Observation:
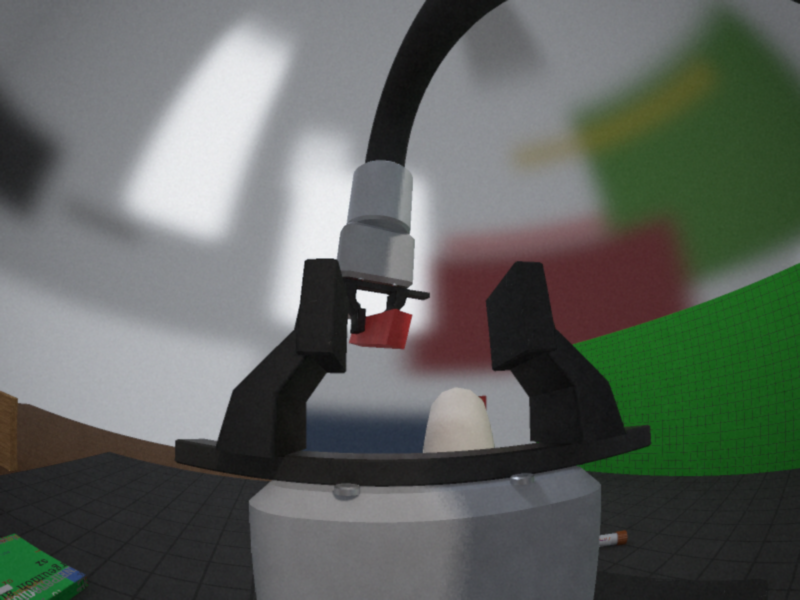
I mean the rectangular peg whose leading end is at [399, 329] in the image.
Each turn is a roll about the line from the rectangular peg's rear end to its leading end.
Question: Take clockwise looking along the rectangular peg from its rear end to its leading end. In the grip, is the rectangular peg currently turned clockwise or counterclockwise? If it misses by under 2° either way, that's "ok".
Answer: counterclockwise
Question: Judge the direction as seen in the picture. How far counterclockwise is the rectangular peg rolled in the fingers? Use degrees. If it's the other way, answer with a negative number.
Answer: -9
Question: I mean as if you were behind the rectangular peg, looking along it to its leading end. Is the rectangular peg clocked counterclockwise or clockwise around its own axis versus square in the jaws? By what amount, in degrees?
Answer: counterclockwise, 9°
